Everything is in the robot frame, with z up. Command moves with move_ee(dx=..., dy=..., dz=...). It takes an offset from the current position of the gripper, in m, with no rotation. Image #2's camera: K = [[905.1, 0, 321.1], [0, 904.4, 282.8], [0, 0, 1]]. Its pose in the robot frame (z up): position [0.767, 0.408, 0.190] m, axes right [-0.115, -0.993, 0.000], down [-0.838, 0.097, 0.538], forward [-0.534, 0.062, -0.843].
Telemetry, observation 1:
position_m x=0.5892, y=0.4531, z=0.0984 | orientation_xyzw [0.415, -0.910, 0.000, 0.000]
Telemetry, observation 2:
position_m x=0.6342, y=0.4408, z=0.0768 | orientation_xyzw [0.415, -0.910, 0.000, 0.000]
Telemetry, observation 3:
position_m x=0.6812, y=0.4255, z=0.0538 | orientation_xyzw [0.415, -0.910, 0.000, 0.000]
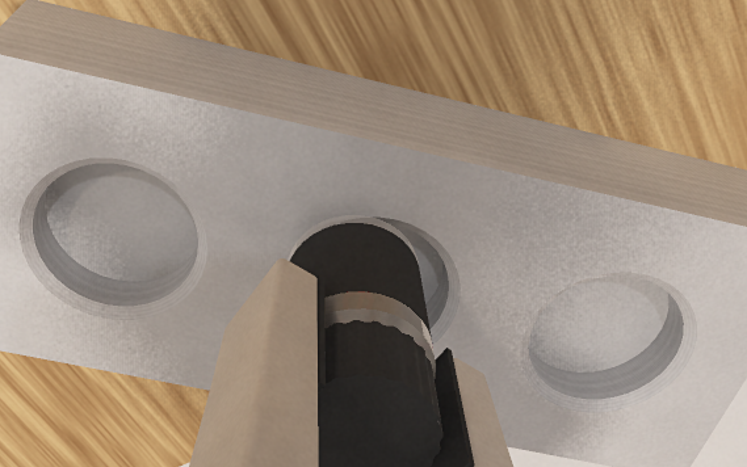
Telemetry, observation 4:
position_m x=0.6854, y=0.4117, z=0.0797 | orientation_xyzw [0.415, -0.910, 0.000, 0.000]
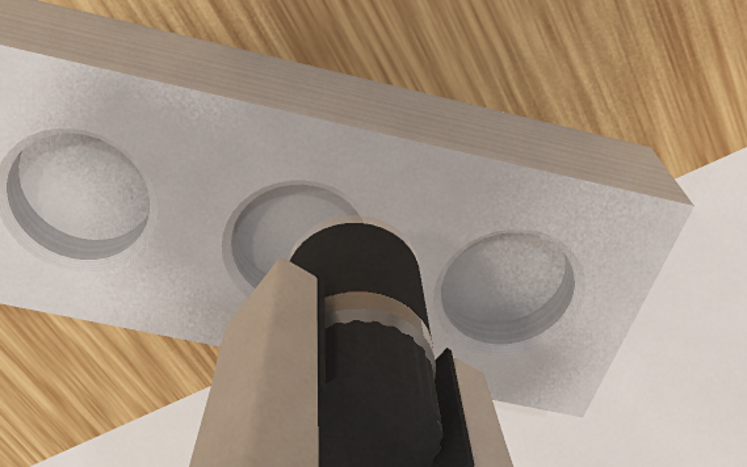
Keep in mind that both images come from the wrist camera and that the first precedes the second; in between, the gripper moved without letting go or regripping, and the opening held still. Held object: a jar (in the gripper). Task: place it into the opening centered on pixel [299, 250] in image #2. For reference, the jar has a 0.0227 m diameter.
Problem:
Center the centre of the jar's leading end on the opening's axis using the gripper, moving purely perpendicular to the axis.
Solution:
move_ee(dx=-0.0118, dy=0.0112, dz=0.0000)
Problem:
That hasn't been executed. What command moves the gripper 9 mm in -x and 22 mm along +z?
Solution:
move_ee(dx=-0.0090, dy=0.0000, dz=0.0220)
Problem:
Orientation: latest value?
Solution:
[0.415, -0.910, 0.000, 0.000]
